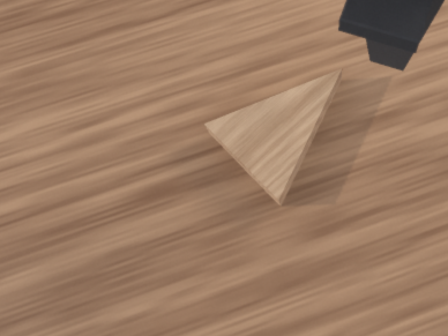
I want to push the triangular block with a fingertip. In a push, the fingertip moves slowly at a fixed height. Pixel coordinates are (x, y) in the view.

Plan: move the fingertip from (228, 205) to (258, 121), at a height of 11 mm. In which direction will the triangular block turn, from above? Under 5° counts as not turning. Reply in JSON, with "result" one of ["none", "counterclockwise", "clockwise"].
{"result": "clockwise"}
